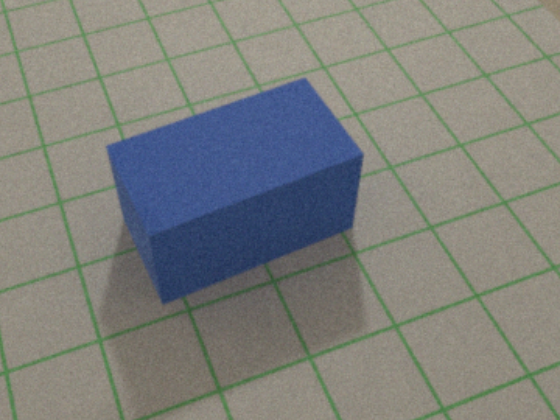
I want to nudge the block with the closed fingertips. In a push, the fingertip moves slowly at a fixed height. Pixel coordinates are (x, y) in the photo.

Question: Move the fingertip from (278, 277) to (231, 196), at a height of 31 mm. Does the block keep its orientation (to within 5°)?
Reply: No.
